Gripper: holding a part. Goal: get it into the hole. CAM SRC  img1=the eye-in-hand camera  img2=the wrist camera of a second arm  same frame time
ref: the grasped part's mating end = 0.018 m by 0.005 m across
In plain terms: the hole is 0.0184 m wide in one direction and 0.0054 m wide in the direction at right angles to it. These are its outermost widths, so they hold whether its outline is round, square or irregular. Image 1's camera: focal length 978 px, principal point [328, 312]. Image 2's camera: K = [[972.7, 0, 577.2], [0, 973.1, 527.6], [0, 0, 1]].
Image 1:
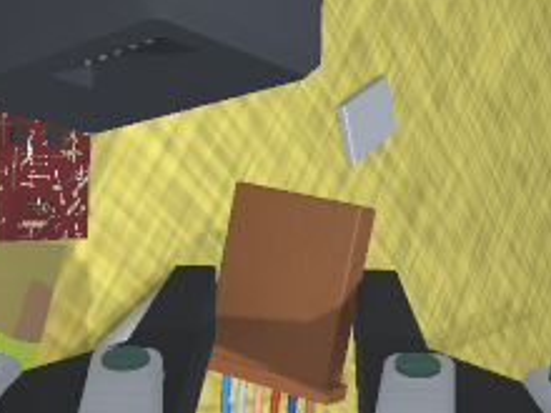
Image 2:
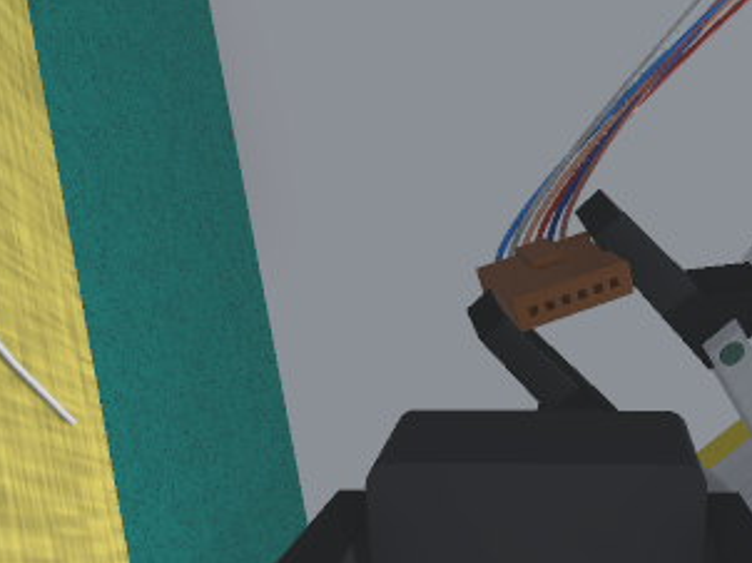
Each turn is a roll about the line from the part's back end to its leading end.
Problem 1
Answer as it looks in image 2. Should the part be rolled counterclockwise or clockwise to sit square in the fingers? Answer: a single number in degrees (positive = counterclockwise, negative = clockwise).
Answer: 26

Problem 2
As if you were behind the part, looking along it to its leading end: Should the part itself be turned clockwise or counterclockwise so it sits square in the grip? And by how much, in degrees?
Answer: clockwise, 26°

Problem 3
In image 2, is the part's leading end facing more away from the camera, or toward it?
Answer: toward

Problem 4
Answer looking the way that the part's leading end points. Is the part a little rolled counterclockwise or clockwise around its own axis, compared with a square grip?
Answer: counterclockwise
